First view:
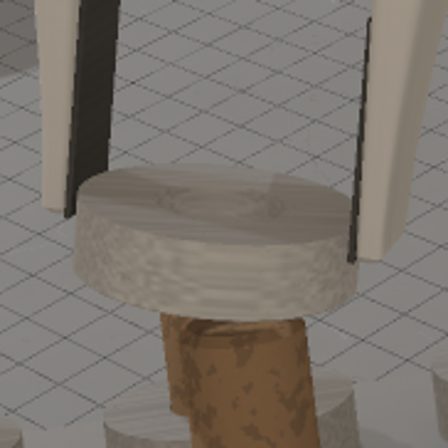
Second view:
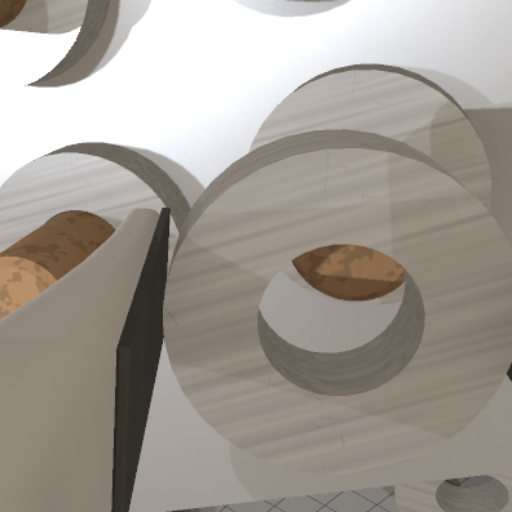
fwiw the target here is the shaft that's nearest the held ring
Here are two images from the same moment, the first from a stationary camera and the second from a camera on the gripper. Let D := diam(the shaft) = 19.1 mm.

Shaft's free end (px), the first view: (240, 320)
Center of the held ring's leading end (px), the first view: (214, 275)
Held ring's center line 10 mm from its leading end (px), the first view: (219, 209)
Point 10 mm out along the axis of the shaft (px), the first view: (232, 254)
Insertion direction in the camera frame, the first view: [0.12, 0.99, 0.06]
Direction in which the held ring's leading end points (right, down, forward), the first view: [-0.08, 0.99, 0.12]
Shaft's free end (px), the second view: (352, 241)
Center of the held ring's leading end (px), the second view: (329, 286)
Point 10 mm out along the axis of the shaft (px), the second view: (347, 266)
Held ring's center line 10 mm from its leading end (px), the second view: (339, 318)
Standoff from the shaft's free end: 8.0 mm
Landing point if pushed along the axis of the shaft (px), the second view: (335, 265)
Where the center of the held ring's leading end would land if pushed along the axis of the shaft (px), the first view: (221, 328)

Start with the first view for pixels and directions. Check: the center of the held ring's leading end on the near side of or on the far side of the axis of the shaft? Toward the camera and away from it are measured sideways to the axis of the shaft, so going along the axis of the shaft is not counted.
Near side

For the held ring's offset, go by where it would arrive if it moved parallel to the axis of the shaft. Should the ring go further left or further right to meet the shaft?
right

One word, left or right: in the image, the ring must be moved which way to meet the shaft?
right

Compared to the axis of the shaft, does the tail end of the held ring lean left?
No

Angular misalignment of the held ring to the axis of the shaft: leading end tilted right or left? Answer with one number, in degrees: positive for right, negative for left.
-11

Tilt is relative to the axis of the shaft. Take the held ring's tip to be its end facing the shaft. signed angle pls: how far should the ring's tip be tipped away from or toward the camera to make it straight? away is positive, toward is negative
-4°

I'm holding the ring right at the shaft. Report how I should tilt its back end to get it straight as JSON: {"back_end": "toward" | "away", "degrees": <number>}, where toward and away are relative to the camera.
{"back_end": "away", "degrees": 4}
